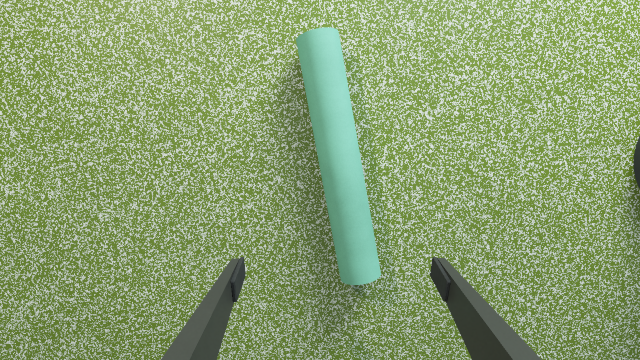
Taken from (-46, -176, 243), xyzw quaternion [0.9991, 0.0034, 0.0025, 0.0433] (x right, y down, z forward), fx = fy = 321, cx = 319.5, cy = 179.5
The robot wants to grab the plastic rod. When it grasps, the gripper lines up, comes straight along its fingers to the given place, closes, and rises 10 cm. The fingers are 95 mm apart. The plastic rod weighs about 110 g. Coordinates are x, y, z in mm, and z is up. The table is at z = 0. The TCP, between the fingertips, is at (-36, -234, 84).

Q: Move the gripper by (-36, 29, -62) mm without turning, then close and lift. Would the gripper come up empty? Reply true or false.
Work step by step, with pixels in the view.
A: Open fingertips: (212, 193) and (349, 193)
Their height above the table: 22 mm
Way in: a finger hits the plastic rod at (350, 206).
Answer: true

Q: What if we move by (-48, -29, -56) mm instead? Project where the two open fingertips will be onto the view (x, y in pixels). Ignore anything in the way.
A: (194, 277) and (332, 277)

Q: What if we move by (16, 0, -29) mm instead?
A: (283, 249) and (440, 248)
